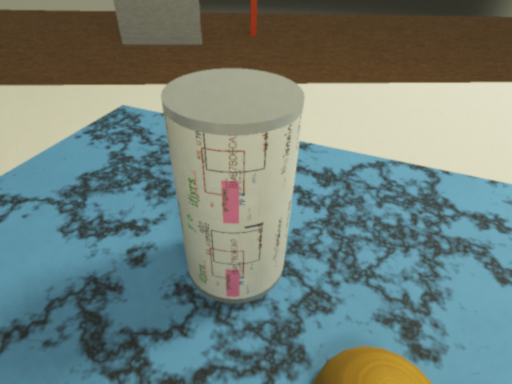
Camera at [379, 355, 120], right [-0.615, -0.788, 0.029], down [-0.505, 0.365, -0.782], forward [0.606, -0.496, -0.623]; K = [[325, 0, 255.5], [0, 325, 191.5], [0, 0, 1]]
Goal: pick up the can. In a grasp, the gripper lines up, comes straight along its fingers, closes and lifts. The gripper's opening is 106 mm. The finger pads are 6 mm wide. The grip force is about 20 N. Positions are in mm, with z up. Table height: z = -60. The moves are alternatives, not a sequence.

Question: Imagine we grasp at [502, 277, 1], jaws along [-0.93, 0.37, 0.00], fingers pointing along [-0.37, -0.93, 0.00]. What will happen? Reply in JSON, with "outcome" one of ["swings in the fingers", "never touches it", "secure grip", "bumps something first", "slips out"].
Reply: {"outcome": "secure grip"}

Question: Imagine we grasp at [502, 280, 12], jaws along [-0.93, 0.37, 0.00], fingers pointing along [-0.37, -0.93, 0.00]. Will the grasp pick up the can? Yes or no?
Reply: Yes

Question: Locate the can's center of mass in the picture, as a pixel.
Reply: [235, 193]
